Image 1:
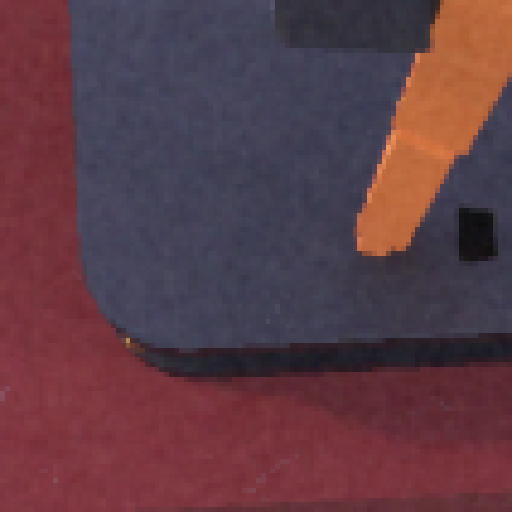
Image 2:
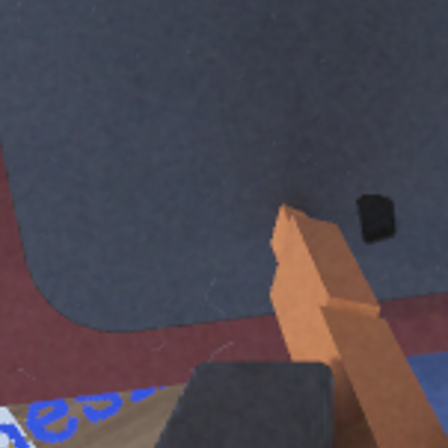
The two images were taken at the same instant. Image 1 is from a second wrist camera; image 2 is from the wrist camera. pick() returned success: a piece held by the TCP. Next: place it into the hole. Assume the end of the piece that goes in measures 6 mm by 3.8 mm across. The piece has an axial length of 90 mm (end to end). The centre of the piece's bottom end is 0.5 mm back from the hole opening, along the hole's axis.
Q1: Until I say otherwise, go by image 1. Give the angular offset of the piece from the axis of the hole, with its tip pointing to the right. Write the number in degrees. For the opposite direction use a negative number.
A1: -8
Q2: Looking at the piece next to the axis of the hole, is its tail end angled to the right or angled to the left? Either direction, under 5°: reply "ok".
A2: right
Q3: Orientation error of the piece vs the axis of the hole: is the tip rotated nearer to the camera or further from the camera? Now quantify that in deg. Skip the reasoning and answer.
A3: nearer, 1°
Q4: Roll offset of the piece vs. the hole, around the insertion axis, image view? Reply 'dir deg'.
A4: cw 23
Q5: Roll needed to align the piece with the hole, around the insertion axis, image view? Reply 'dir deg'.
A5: ccw 23
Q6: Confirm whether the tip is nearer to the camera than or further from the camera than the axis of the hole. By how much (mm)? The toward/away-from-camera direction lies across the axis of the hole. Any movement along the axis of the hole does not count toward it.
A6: nearer, 1 mm
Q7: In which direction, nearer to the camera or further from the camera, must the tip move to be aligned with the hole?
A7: further
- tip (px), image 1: x=377, y=234
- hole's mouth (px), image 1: x=477, y=234
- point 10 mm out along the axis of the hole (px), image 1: x=481, y=210
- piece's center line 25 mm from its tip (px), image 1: x=409, y=169
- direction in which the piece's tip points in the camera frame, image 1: [-0.15, 0.07, 0.99]
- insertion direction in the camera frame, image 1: [-0.01, 0.06, 1.00]
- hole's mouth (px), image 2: x=377, y=218
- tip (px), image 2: x=288, y=227
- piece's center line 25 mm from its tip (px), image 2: x=314, y=285
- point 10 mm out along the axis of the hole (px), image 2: x=380, y=241
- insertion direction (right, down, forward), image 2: [-0.04, -0.36, 0.93]
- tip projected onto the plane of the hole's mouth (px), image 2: x=288, y=226
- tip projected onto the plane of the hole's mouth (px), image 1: x=378, y=235
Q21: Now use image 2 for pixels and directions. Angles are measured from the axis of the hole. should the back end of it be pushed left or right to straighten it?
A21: left
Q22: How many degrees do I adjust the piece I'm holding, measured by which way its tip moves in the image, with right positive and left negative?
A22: 8°
